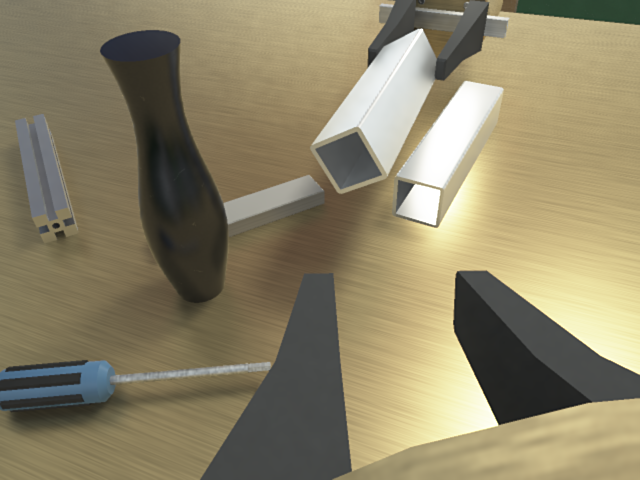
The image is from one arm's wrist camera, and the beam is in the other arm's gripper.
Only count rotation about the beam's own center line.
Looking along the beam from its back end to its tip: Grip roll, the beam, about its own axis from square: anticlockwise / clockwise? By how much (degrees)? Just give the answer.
Clockwise, 32 deg
